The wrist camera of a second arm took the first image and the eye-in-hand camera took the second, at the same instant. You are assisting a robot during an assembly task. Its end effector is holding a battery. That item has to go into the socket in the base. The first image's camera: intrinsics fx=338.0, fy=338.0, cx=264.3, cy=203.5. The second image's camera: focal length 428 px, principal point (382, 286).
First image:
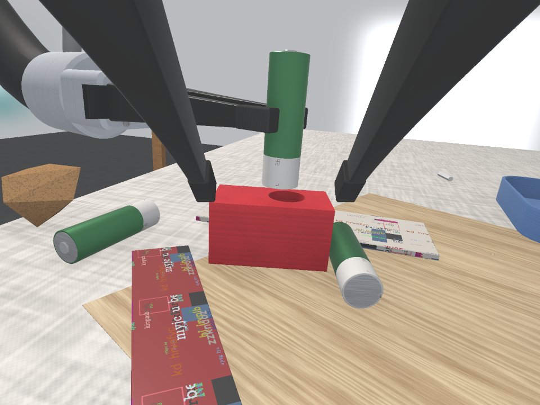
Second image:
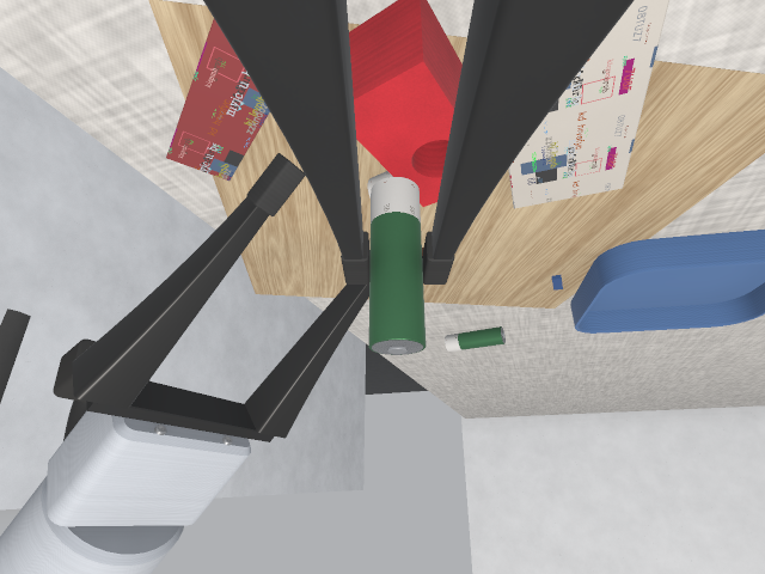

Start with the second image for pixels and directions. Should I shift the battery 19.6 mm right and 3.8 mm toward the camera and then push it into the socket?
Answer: Yes. It's already straight, so go ahead.
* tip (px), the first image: (279, 184)
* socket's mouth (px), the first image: (286, 196)
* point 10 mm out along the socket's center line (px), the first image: (287, 181)
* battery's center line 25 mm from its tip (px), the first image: (283, 141)
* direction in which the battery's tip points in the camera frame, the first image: [-0.06, 0.95, 0.32]
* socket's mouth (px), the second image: (439, 159)
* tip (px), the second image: (395, 191)
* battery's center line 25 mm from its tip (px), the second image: (395, 241)
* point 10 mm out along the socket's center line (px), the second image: (440, 178)
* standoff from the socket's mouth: 12.5 mm
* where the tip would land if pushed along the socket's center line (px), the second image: (394, 168)
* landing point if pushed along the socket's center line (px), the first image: (278, 205)

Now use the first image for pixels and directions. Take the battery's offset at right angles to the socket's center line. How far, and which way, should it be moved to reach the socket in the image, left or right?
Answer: 4.8 mm right

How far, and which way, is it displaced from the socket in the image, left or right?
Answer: 4.8 mm left
